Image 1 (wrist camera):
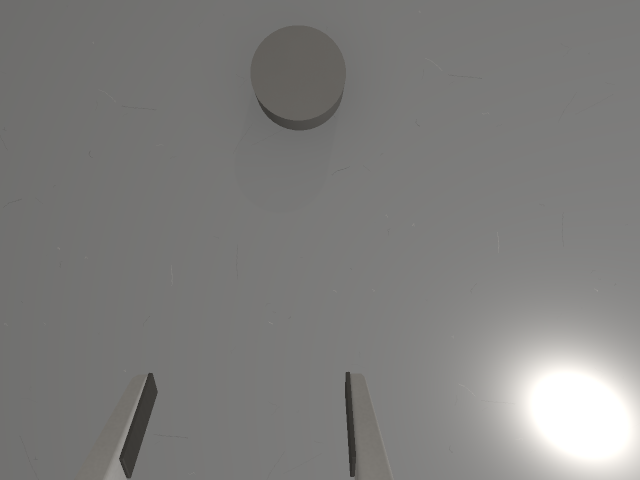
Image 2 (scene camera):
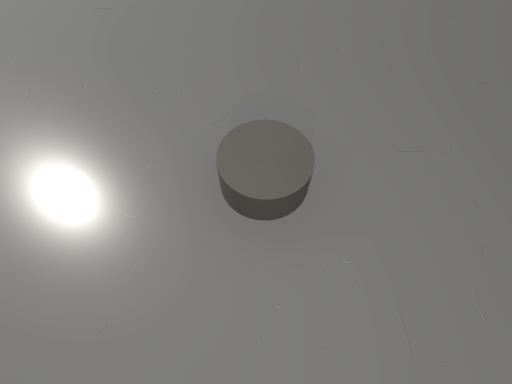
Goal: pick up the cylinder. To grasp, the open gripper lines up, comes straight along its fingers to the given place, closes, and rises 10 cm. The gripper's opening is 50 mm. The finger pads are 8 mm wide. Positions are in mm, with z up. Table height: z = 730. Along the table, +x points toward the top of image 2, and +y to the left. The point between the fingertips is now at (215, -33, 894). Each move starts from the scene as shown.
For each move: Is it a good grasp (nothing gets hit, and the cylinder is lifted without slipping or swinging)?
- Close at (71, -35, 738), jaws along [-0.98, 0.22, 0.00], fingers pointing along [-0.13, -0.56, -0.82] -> No
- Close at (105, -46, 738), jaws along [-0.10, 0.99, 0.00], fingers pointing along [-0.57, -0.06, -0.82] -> No
